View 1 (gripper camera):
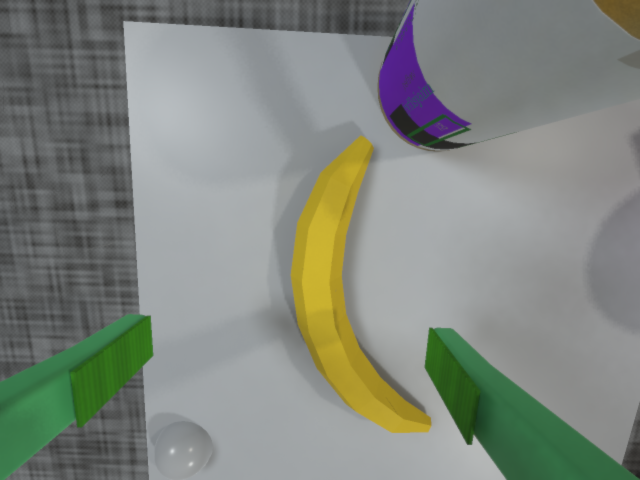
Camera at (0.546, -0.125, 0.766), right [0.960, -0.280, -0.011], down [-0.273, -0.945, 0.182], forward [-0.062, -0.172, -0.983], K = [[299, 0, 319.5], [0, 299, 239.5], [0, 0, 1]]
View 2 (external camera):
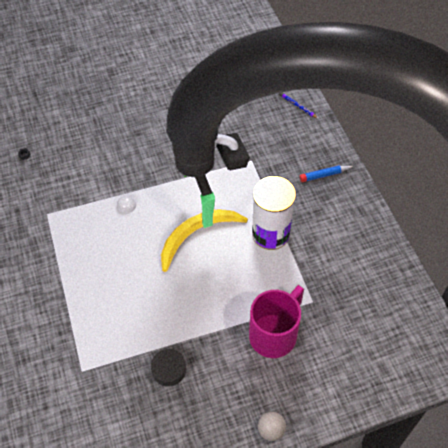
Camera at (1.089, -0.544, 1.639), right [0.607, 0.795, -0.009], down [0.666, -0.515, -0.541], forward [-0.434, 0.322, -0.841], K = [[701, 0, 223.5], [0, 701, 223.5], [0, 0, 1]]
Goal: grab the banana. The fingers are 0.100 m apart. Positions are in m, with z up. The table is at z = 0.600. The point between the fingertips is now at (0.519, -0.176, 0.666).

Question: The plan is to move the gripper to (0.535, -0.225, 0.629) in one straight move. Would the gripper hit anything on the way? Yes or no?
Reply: No

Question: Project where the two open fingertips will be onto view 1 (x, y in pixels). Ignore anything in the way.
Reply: (257, 377) and (454, 386)
